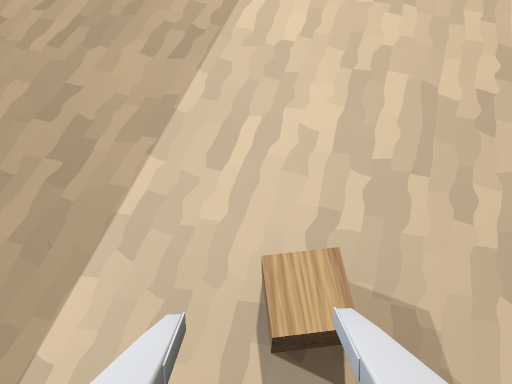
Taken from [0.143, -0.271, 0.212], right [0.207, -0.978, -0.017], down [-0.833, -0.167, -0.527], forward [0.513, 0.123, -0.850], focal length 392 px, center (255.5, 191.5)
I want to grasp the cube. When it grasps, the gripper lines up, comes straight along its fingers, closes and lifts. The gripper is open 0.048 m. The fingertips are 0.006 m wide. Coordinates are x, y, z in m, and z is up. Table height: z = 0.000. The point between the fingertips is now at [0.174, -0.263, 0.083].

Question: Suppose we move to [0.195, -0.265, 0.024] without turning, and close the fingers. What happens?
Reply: A finger hits the cube on the way in.

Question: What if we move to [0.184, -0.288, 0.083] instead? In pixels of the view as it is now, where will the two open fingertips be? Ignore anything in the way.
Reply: [264, 307] and [410, 302]
